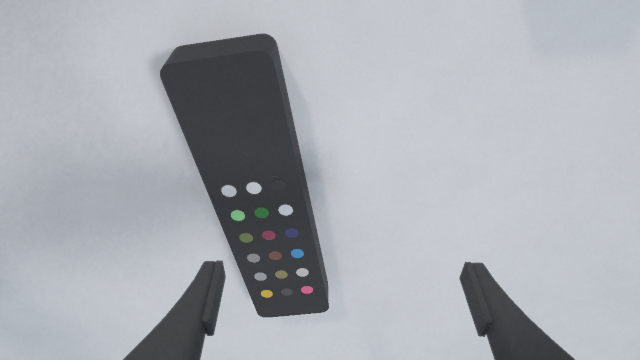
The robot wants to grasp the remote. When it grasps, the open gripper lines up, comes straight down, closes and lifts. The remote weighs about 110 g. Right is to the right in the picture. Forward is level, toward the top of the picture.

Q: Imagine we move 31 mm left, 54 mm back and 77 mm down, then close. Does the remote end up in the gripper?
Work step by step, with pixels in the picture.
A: Open fingertips: (204, 220) and (342, 221)
Their height above the table: 9 mm
Way in: clear.
The fingers overlap it by 9 mm from their tips.
Width at the pads: 45 mm
Once gripped, the pads press on it about 10° from head-on.
Weight: about 110 g
Center of mass: (265, 206), 11 mm horizontally from the middle of where it's gripped
The pads can hold that.
Answer: Yes

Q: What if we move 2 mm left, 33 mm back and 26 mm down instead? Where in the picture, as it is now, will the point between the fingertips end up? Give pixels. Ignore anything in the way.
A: (332, 269)

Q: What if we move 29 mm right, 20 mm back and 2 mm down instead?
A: (425, 300)

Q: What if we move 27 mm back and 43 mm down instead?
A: (336, 230)

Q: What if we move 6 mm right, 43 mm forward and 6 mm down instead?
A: (371, 141)

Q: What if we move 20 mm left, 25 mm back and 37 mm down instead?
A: (289, 236)

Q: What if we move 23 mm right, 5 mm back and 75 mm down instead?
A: (385, 145)

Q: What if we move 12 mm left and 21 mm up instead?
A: (304, 331)
